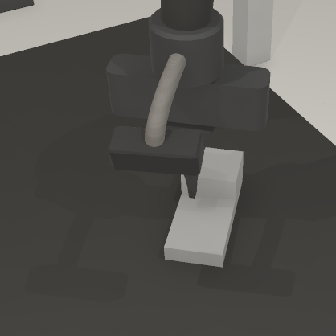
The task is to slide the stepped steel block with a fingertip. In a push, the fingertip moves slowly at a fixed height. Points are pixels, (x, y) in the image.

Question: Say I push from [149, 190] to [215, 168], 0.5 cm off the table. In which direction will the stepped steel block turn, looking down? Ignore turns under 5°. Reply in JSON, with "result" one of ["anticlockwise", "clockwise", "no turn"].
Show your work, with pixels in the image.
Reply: In the image, it goes mostly right.
The center of mass is at [208, 197]. Projected to the push's height, it's at [208, 204].
The push's line passes above the center of mass.
Pushing right, above the center of mass, turns it clockwise.
Answer: {"result": "clockwise"}
